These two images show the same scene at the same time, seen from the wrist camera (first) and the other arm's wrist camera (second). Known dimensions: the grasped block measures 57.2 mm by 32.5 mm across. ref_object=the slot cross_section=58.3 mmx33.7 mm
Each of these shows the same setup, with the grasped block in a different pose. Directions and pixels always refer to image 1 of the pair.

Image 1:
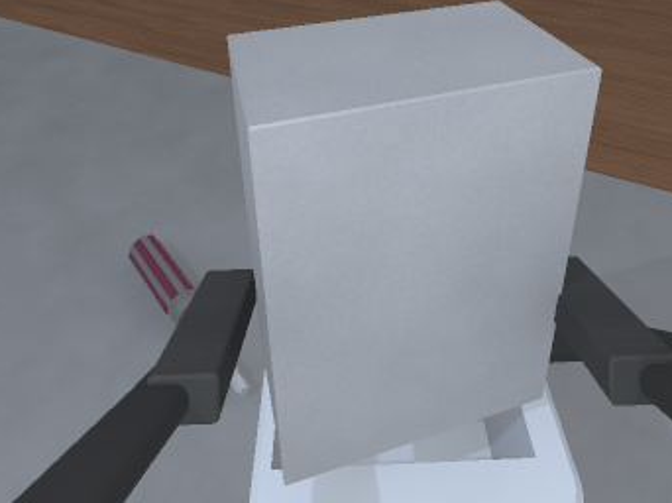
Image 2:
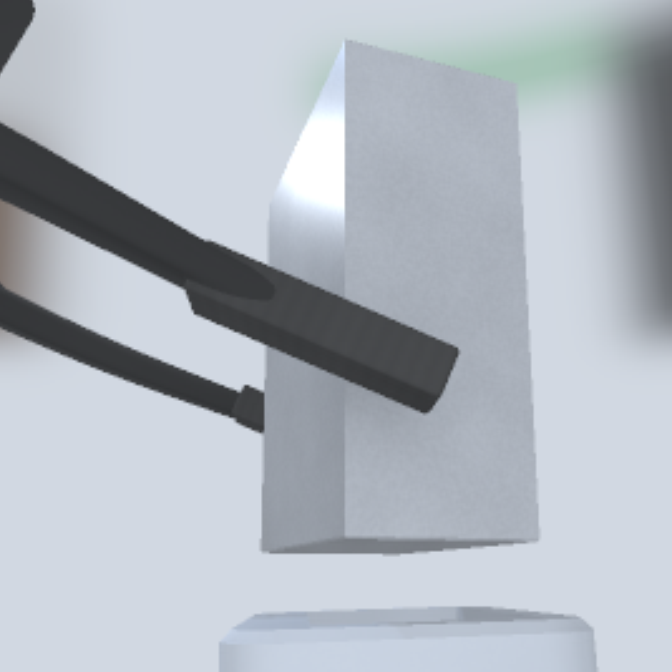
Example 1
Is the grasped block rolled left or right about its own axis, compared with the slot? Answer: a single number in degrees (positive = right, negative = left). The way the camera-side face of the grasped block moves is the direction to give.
+15.0
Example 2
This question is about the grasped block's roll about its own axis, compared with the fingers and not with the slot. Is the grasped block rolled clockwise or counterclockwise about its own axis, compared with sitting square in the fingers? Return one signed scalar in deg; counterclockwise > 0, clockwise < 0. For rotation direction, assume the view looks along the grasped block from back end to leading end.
+15.0
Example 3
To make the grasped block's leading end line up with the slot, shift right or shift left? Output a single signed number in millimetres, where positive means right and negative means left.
+0.7
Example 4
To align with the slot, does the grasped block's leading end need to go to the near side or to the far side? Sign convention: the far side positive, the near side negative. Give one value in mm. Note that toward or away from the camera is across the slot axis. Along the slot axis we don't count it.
+3.5
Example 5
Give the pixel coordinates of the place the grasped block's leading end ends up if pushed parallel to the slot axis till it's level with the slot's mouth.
(393, 400)

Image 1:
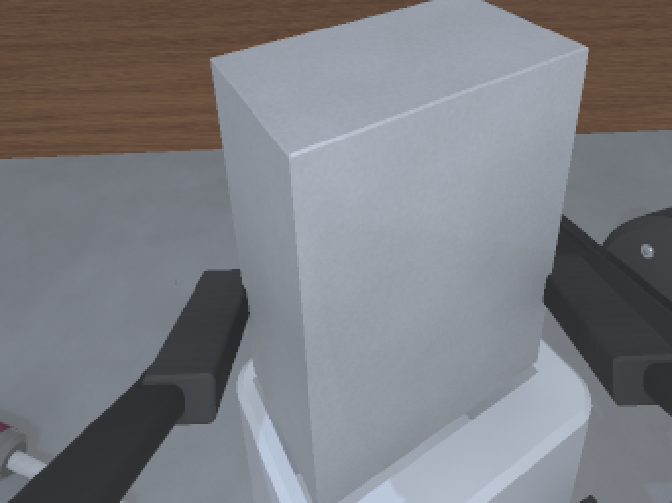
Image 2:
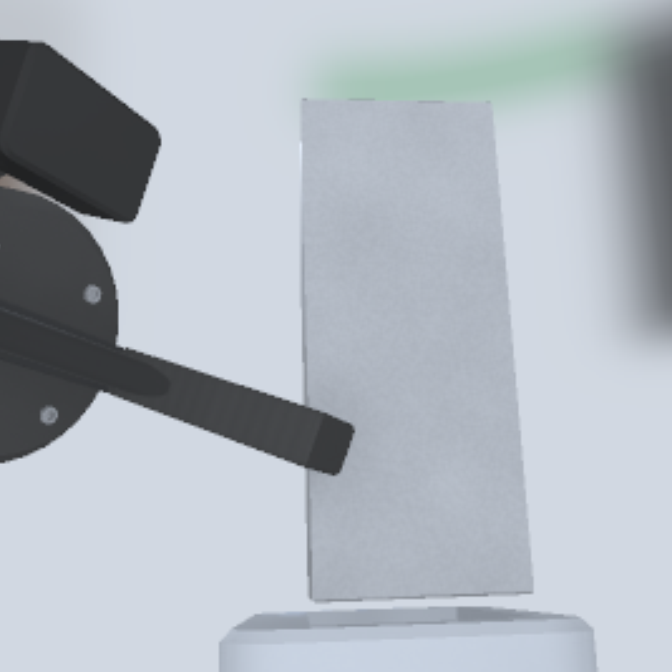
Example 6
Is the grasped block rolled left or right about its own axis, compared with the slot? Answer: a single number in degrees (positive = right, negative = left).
0.0
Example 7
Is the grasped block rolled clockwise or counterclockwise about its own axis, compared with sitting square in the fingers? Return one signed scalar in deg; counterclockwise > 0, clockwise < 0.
+29.0
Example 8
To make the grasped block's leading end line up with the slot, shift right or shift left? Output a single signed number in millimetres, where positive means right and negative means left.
0.0
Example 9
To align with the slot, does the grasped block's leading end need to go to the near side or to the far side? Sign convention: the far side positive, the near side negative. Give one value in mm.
+0.1
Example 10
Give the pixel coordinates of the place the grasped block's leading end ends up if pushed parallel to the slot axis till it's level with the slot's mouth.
(396, 376)

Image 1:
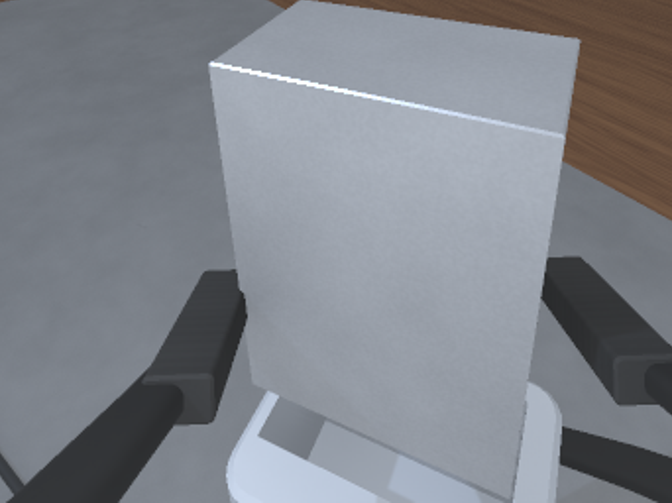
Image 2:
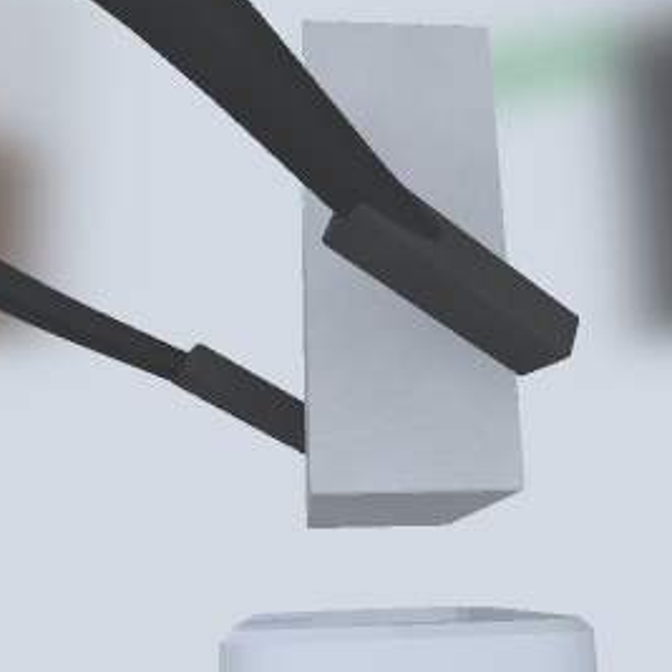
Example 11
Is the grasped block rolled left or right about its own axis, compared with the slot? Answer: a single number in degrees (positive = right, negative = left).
0.0
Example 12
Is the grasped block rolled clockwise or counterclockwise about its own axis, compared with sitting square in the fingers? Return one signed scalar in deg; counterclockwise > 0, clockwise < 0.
-25.3
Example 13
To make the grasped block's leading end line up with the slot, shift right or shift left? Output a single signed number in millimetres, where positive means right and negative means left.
+0.3
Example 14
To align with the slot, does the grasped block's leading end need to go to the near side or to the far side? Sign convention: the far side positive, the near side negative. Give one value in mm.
0.0
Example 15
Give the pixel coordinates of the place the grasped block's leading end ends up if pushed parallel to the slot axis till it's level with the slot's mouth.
(394, 418)

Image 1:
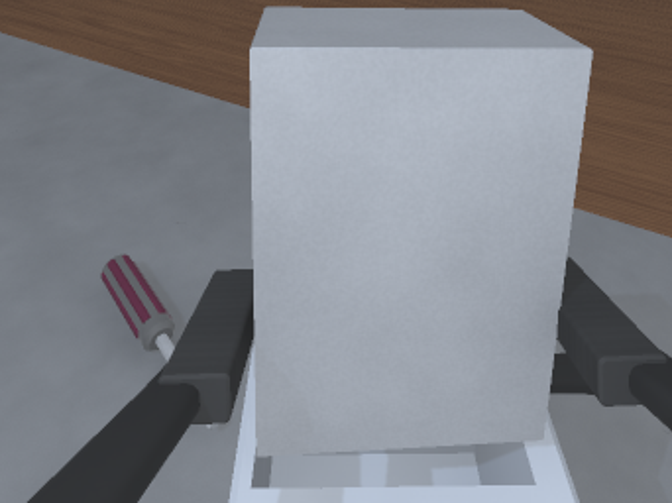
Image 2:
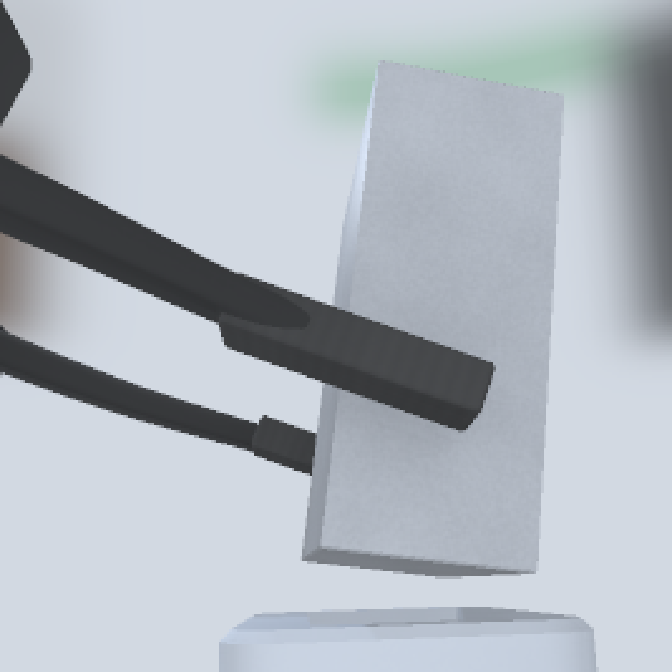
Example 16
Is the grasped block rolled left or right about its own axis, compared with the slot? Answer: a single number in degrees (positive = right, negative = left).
+2.7
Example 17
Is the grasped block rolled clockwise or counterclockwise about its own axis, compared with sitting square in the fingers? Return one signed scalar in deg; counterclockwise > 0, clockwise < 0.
+3.2
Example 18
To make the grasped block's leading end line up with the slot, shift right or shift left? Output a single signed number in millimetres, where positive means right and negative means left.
-0.3
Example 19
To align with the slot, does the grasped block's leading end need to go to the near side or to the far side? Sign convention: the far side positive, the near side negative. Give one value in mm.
+0.4
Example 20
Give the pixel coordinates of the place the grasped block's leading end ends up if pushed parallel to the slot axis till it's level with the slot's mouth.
(388, 406)

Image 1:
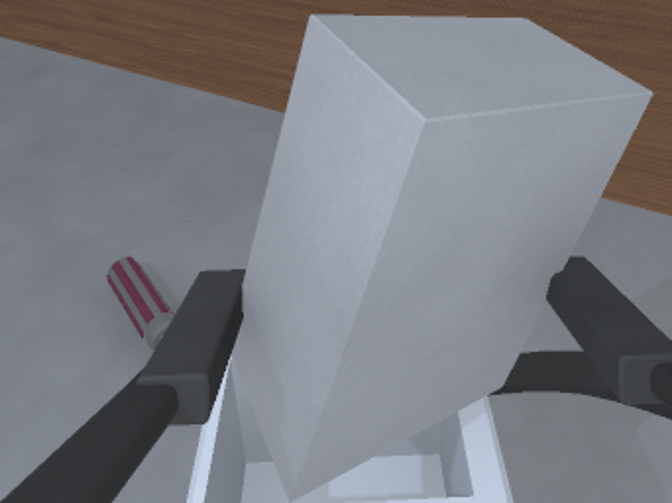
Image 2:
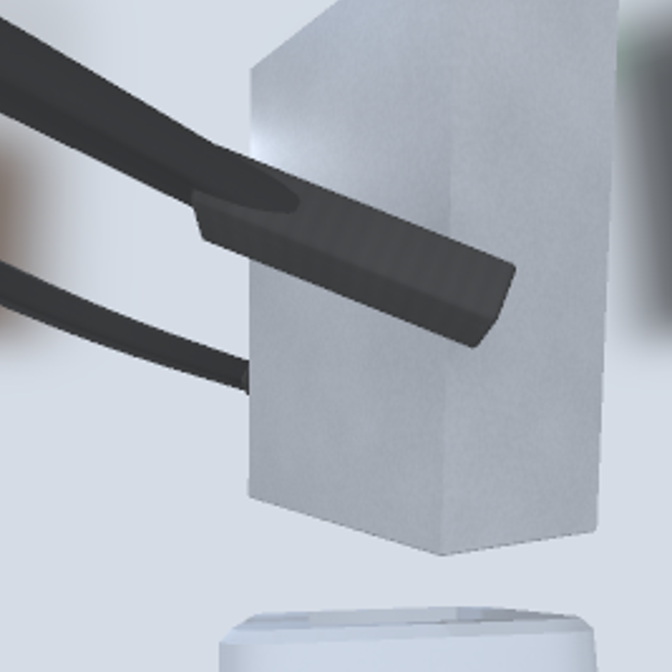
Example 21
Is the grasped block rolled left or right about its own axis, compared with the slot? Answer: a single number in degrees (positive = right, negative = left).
+30.1
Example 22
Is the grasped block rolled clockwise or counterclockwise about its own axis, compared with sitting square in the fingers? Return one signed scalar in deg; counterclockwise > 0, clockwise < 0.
+30.3
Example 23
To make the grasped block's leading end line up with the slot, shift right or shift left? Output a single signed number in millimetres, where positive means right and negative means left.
-7.5
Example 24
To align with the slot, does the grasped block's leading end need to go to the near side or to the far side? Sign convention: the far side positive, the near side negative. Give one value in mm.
-0.3
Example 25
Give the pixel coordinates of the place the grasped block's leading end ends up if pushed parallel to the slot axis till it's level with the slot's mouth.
(369, 417)
